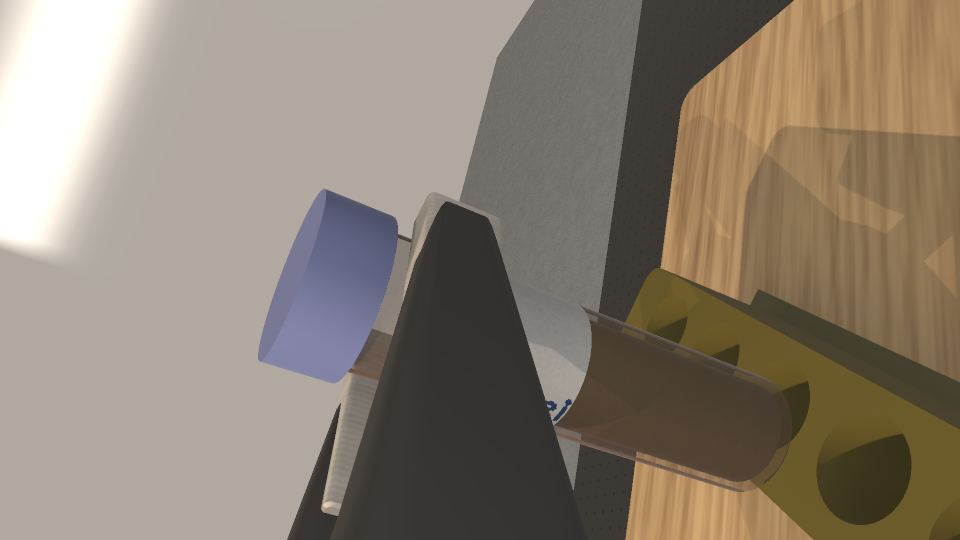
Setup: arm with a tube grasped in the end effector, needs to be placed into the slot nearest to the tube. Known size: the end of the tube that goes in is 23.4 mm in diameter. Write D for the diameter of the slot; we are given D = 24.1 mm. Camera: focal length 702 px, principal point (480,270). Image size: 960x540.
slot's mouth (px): (860,467)
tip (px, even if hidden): (747,433)
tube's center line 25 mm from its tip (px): (649,399)
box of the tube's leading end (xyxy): [709, 382, 790, 486]
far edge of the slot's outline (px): (819,452)
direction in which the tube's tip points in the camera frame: [0.87, 0.34, 0.35]
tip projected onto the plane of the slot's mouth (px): (865,475)
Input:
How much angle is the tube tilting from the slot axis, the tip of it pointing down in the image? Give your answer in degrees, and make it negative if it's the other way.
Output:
0
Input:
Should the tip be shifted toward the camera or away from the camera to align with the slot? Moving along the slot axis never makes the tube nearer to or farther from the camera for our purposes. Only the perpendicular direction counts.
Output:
away
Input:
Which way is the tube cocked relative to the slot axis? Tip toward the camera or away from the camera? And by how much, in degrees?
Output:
away, 5 deg
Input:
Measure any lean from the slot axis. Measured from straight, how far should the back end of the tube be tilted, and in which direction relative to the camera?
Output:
5°, away from the camera
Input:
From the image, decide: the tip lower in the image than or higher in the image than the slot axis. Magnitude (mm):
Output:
lower, 1 mm
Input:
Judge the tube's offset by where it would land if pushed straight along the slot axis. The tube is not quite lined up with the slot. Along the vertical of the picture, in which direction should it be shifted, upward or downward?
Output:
Upward
